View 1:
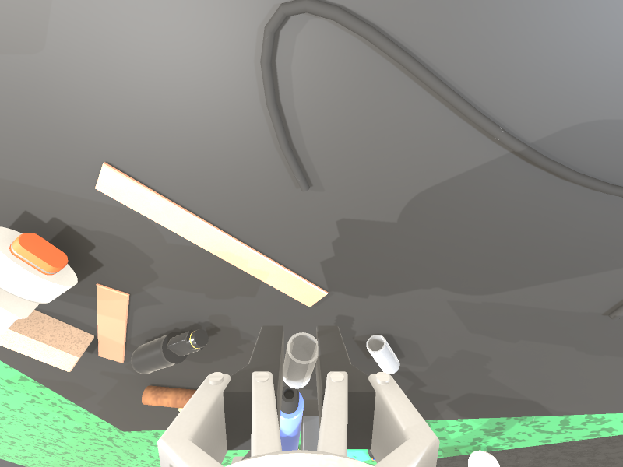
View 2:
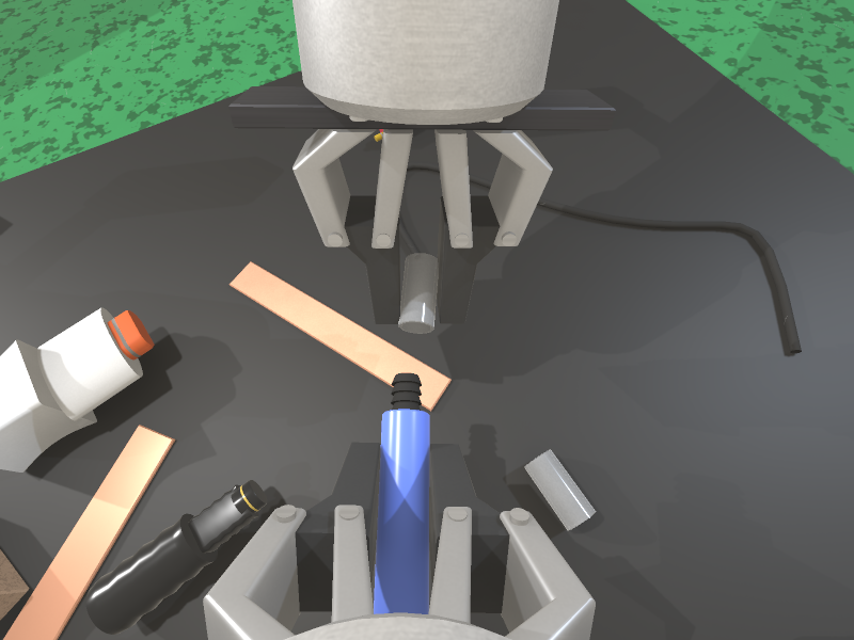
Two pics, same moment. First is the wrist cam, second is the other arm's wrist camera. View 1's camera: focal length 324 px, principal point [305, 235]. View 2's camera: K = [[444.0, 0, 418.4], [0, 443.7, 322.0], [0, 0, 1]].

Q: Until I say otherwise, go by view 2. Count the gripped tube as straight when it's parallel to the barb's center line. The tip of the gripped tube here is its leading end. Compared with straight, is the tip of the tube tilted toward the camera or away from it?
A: The tip is tilted 2° away from the camera.
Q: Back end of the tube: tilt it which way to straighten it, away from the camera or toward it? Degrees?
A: Away from the camera, 2°
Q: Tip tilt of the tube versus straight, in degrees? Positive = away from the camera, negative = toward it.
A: +2°
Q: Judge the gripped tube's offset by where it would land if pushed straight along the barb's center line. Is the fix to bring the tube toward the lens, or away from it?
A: Toward the lens, 2 mm.
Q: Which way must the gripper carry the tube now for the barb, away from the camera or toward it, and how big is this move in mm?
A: Toward the camera, 2 mm.
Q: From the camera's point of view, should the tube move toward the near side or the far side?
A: Toward the near side.
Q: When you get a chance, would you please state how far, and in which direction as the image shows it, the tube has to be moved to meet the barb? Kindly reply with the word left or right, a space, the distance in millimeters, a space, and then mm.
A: left 3 mm
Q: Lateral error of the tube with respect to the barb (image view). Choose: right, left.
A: Right
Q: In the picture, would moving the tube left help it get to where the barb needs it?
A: Yes
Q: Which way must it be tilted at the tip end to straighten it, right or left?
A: right
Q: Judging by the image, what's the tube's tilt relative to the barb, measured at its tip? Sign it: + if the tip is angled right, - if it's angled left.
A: -4°
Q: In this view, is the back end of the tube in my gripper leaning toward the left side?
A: No
